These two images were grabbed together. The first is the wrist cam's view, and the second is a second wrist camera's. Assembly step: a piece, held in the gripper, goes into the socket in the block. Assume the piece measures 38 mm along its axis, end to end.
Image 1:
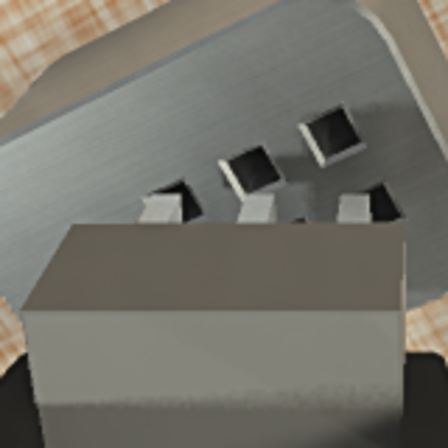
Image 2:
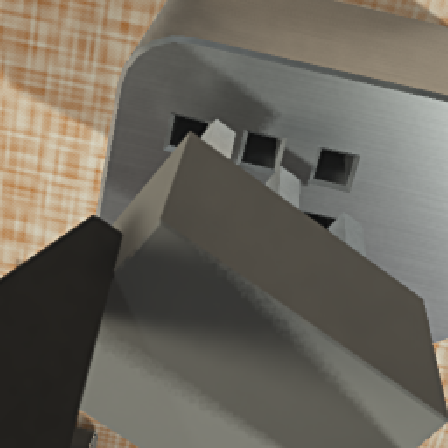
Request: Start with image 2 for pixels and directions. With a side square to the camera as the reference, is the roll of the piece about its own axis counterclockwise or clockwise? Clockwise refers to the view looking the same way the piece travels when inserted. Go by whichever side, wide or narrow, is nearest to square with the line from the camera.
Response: clockwise
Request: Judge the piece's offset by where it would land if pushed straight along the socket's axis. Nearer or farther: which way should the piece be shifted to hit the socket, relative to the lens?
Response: Farther
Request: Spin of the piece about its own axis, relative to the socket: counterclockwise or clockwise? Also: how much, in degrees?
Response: clockwise, 25 degrees
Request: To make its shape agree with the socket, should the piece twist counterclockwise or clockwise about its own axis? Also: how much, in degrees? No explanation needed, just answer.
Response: counterclockwise, 25 degrees
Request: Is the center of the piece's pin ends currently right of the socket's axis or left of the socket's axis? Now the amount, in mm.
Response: right, 1.3 mm
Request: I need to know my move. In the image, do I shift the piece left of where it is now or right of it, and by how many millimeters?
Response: Left of it, 1.3 mm
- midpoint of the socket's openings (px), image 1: (274, 209)
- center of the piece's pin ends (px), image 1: (264, 250)
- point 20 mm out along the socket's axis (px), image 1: (256, 279)
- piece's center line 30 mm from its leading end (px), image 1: (230, 377)
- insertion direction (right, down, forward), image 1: [0.05, -0.43, 0.90]
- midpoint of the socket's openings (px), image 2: (253, 184)
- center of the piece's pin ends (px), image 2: (258, 207)
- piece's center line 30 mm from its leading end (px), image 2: (241, 346)
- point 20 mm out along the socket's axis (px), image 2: (242, 257)
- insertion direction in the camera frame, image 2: [0.08, -0.33, 0.94]
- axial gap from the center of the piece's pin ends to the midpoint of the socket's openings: 8.7 mm
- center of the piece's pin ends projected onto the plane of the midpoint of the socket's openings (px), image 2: (261, 179)
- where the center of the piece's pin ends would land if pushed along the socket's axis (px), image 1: (271, 220)
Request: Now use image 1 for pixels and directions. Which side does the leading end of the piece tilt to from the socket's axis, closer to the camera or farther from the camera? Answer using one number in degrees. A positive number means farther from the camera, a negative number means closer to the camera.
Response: 0
